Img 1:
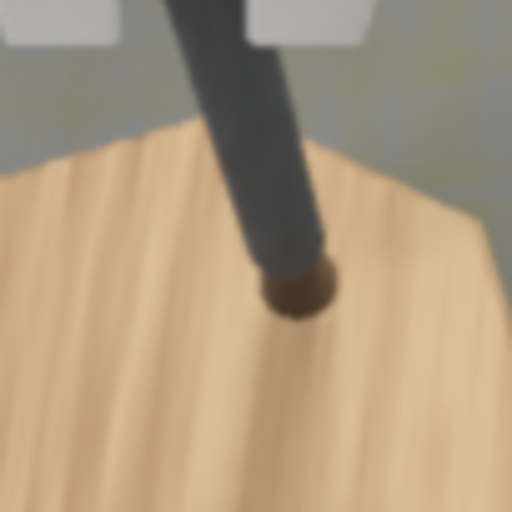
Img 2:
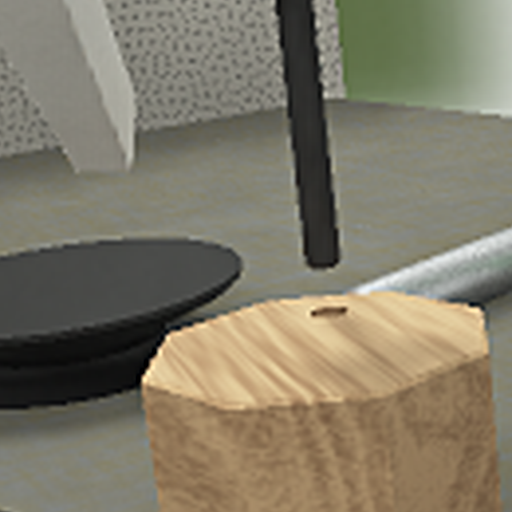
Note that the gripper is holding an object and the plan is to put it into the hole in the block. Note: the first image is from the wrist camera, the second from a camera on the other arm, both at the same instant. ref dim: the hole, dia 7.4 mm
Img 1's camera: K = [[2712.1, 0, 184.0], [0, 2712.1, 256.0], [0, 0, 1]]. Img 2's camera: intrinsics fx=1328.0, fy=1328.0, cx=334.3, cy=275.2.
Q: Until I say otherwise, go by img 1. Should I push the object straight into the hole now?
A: Yes. It's lined up and straight, so slide it straight in.
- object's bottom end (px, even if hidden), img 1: (286, 244)
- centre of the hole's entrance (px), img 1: (298, 281)
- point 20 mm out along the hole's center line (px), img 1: (274, 198)
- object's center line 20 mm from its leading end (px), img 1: (260, 154)
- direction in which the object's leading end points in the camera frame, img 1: [0.14, 0.36, 0.92]
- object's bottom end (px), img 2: (323, 265)
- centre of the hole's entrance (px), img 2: (329, 312)
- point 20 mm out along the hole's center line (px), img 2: (318, 212)
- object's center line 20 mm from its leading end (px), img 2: (312, 164)
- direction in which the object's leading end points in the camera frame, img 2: [0.11, 0.96, 0.25]
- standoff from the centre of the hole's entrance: 9.4 mm
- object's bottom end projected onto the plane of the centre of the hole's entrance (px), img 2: (328, 312)
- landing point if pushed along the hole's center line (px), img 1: (297, 281)

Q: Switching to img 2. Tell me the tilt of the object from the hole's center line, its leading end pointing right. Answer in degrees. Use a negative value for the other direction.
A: 0

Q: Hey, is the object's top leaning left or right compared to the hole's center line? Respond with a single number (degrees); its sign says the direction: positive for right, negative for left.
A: 0
